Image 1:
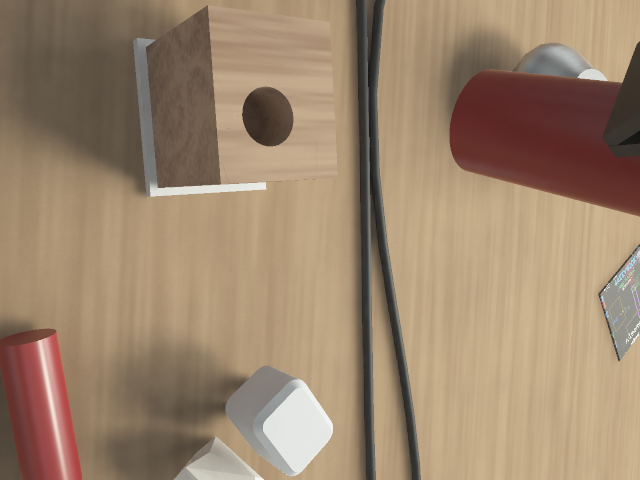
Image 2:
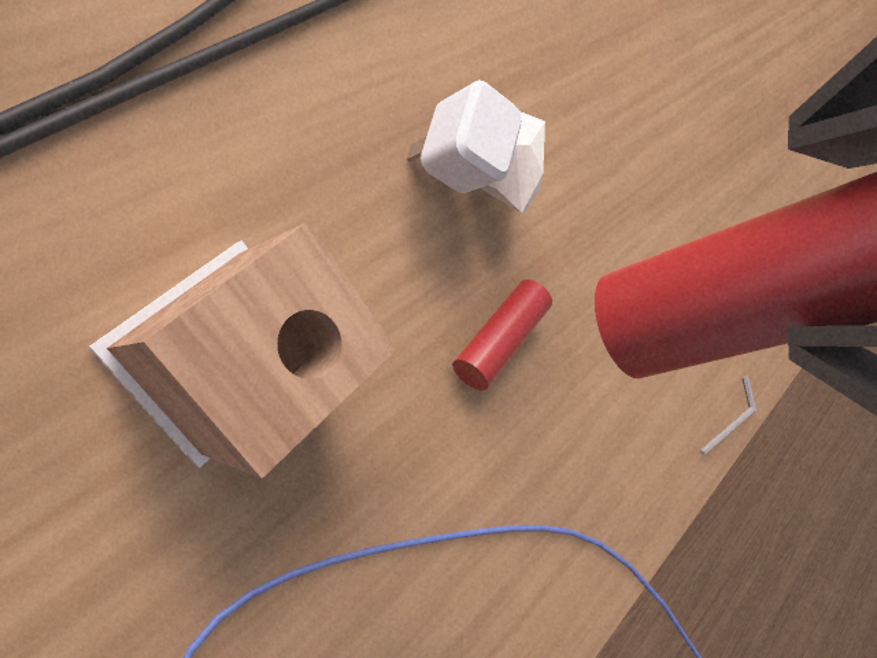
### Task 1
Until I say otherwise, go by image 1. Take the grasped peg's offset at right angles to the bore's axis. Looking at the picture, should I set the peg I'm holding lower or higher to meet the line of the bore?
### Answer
higher
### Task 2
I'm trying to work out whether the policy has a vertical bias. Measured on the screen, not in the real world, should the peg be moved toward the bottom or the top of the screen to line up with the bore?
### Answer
Top
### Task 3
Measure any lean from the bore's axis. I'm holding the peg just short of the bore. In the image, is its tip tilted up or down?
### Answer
Up
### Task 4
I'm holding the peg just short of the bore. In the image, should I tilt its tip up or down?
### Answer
Down
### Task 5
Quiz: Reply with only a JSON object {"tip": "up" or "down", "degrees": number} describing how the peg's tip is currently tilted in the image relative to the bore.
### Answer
{"tip": "up", "degrees": 15.6}
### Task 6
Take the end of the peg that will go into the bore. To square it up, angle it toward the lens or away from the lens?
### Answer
Away from the lens
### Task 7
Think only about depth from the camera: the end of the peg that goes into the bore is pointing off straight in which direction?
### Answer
Toward the camera
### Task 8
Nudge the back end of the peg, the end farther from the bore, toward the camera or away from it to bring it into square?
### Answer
Toward the camera
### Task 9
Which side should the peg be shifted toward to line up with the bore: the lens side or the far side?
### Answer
the far side
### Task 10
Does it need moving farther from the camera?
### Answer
Yes.
